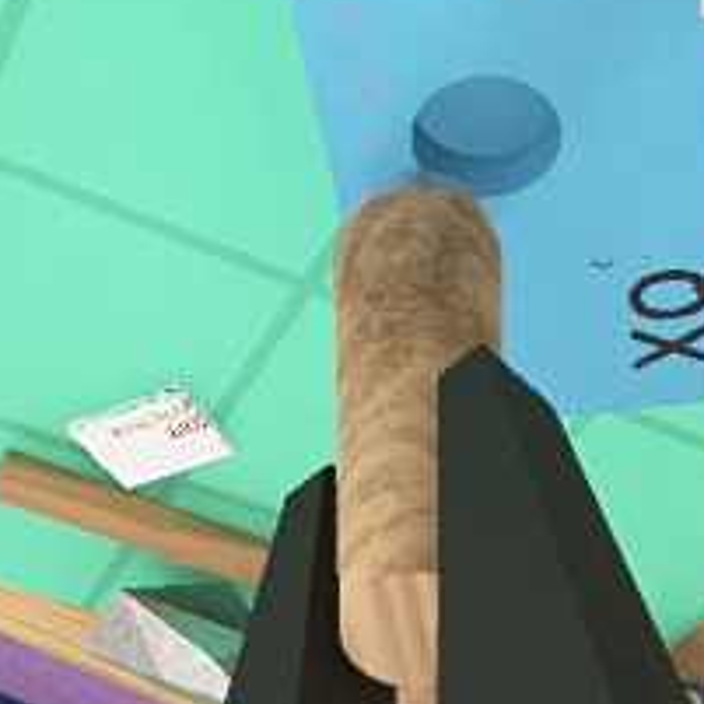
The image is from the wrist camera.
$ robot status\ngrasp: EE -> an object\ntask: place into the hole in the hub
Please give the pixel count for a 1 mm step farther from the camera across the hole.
7.4
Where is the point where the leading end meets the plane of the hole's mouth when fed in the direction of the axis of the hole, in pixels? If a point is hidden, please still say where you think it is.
(418, 210)
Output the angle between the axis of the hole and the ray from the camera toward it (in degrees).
38
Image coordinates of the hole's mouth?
(486, 138)
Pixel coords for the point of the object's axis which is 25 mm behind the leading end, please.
(418, 353)
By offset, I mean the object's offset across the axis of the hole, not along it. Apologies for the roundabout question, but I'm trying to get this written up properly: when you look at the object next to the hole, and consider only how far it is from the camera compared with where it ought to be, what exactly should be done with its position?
Move it closer to the camera
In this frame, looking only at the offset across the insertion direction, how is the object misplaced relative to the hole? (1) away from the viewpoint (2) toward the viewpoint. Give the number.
1
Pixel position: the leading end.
(418, 232)
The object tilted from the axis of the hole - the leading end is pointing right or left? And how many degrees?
1° left
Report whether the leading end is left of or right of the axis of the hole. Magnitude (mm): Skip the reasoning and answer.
7.7 mm left
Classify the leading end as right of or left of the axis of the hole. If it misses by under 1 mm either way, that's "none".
Left
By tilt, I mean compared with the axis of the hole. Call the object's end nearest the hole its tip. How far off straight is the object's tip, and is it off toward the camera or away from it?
13°, away from the camera
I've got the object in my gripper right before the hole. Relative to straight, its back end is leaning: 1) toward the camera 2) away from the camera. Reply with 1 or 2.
1
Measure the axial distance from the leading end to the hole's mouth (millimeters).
3.7
